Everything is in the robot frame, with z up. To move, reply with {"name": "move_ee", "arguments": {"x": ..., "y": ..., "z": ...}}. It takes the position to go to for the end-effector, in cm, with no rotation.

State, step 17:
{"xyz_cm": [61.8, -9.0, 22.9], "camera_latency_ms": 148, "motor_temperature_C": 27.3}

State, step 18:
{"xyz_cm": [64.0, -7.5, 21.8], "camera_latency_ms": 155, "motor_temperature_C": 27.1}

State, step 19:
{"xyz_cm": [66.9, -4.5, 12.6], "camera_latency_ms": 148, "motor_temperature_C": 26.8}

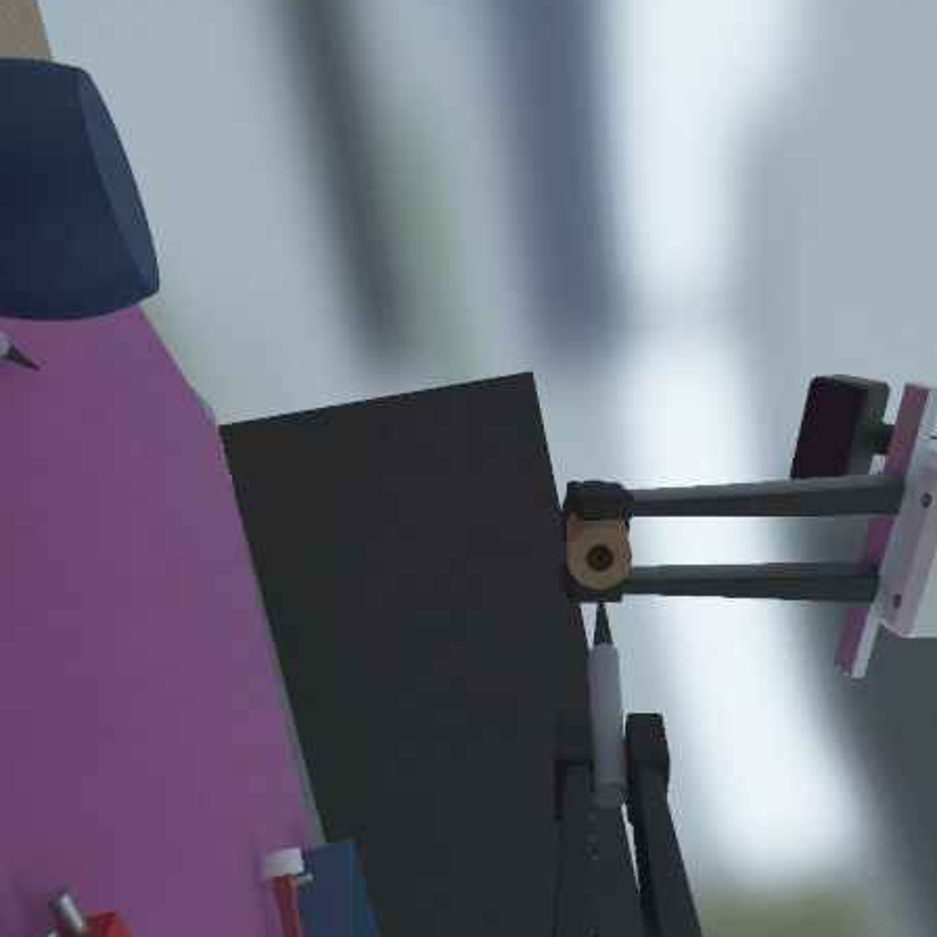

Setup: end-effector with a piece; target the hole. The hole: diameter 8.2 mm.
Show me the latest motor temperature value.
26.8 C
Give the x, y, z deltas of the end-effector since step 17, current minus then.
[5.1, 4.5, -10.3]
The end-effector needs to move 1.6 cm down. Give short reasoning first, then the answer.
Now at [66.9, -4.5, 12.6]
Move by [0.0, 0.0, -1.6]
x: 66.9 + 0.0 = 66.9
y: -4.5 + 0.0 = -4.5
z: 12.6 - 1.6 = 11.0
Answer: {"name": "move_ee", "arguments": {"x": 66.9, "y": -4.5, "z": 11.0}}
